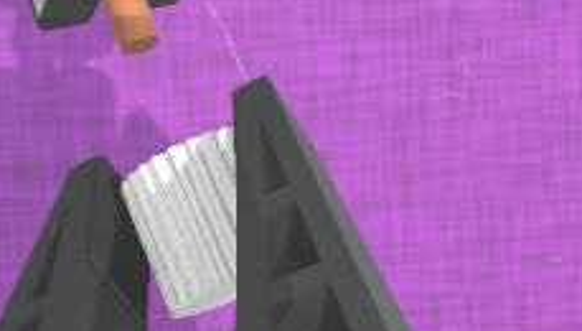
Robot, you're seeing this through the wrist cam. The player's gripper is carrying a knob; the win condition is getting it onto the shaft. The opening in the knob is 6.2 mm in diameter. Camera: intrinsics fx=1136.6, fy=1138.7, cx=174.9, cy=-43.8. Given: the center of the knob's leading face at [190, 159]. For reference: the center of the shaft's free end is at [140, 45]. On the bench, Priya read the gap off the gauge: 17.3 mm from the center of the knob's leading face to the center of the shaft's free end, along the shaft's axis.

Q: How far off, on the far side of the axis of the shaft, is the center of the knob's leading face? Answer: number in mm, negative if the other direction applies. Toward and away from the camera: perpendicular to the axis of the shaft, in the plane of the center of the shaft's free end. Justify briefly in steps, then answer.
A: Leading end at [190, 159], shaft at [140, 45]
Gap along the axis ≈ 17.3 mm
Pushed straight on, it lands at [150, 49]
Its miss has a component of 6.9 px farther from the camera
Scale that way ≈ 2.43 px/mm
Offset = 6.9 / 2.43 = 2.8 mm
Answer: 2.8

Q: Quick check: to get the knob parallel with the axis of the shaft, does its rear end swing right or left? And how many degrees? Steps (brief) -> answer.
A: Leading end at [190, 159]
10 mm back along its center line: [219, 226]
If it were straight, that would be at [214, 228]
The difference has a component of 4.6 px right
At about 7.41 px/mm, that's 4.6 / 7.41 = 0.6 mm
Its rear end leans asin(0.6 / 10) = 3° that way, so its leading end points left
Answer: left, 3 degrees
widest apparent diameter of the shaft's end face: 41 px
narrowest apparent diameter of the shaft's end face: 14 px
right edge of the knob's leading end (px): [253, 132]
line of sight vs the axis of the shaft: 70 degrees
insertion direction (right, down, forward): [-0.33, -0.85, 0.41]
